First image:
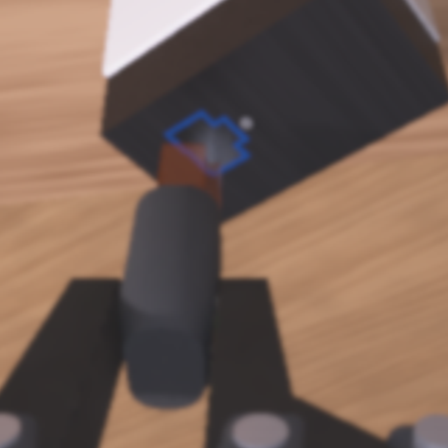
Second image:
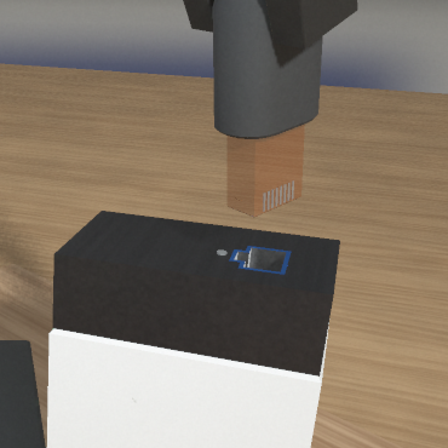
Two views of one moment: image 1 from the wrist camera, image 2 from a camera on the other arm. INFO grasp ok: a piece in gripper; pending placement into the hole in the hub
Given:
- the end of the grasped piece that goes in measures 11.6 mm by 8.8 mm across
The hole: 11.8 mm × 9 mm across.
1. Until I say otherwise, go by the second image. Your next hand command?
Swing the piece's back end 5° right and 9° away from the camera, pivoting on its tip. Roll it 37° counterclockwise, as seen from its back end. Move the piece 1.5 mm right and 6.6 mm away from the camera. Then slide it straight in.
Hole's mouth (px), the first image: [207, 145]
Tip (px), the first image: [186, 174]
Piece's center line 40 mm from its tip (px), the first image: [165, 363]
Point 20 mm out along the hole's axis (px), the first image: [208, 231]
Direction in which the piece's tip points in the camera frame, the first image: [0.00, -0.61, 0.79]
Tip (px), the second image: [264, 202]
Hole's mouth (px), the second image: [265, 259]
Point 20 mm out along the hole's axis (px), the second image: [278, 157]
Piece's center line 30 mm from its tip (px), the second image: [268, 32]
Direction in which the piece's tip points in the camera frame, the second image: [0.12, 0.86, 0.50]
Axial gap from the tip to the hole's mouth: 13.1 mm
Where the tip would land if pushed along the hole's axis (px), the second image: [255, 270]
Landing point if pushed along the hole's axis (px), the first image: [187, 119]
